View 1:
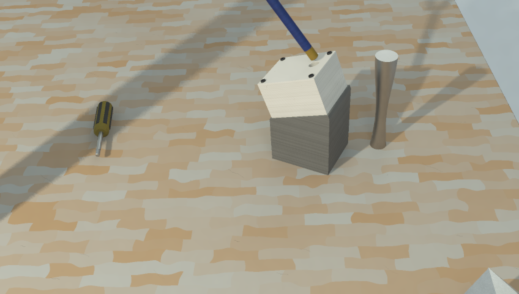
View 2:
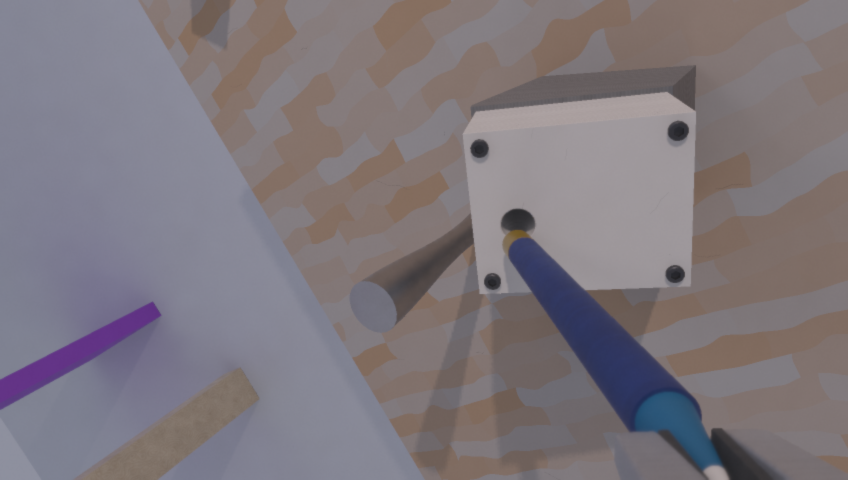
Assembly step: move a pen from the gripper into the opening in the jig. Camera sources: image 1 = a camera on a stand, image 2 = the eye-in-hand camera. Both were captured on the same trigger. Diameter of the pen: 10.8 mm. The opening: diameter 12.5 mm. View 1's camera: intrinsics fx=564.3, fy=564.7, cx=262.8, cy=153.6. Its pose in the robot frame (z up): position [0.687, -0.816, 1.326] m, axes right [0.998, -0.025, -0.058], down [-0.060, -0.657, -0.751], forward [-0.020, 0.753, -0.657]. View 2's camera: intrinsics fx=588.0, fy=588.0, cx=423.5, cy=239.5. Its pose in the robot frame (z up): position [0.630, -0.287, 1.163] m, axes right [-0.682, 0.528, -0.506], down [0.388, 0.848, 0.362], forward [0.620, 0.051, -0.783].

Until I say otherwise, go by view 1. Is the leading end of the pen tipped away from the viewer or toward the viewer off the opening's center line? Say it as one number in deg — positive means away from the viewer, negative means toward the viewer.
0.4
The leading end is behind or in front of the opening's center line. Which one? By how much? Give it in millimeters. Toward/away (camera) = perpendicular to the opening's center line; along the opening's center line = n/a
behind, 4 mm
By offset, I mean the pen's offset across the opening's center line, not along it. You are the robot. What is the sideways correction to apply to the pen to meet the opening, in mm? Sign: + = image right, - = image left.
-4 mm
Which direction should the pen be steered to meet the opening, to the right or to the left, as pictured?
It should be steered to the left.
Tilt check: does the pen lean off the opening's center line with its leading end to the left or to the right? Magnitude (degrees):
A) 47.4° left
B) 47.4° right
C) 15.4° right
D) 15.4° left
C
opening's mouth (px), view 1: (313, 64)
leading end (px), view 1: (314, 58)
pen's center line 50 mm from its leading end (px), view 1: (289, 24)
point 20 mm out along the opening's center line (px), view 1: (308, 48)
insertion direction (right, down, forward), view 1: [0.36, 0.80, 0.48]
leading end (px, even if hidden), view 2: (516, 244)
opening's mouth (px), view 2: (518, 225)
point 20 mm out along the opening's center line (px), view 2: (516, 245)
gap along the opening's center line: 5 mm
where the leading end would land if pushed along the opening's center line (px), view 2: (517, 239)
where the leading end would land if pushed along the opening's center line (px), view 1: (316, 61)
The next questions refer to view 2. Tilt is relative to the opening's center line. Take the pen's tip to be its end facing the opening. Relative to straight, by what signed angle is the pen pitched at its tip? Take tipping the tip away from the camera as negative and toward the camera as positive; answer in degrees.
-10.8°
